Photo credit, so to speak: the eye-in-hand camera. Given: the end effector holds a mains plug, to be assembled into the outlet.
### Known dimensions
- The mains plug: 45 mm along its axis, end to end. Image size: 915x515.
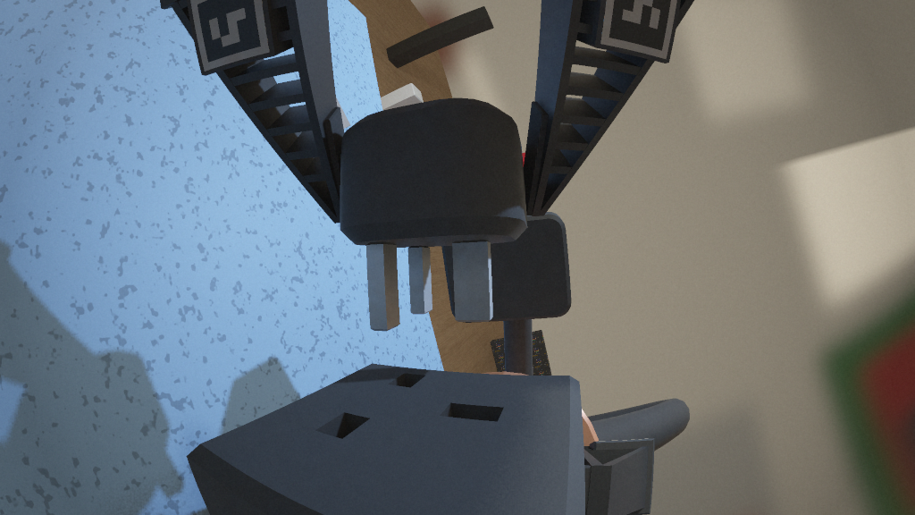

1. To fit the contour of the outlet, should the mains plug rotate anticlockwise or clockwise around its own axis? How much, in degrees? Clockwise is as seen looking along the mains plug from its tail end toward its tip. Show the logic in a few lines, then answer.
Across its tip, its midline runs from [398, 319] to [491, 320]
Matched to the outlet, that would run from [400, 319] to [491, 321]
So it's rolled about 4° anticlockwise
So: clockwise, 4°
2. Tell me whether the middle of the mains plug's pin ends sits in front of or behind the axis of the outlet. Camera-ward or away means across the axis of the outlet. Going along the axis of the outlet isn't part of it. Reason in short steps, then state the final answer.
Tip at [443, 320], outlet at [428, 407]
Gap along the axis ≈ 10.2 mm
Pushed straight in, it lands at [445, 361]
Its miss has a component of 43.1 px away from the viewer
Scale that way ≈ 1.69 px/mm
Offset = 43.1 / 1.69 = 25.5 mm
So: behind
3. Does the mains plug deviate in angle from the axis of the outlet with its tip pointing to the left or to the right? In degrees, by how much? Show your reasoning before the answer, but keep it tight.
Tip at [443, 320]
30 mm back along its center line: [438, 193]
If it were straight, that would be at [438, 193]
The difference has a component of 0.2 px to the left
At about 4.23 px/mm, that's 0.2 / 4.23 = 0.0 mm
Its tail end leans asin(0.0 / 30) = 0° that way
So: 0°
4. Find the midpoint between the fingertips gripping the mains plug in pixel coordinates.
[438, 207]
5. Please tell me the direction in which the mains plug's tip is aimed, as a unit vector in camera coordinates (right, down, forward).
[0.04, 1.00, -0.01]
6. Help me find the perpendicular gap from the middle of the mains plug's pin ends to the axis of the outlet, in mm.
25.8 mm
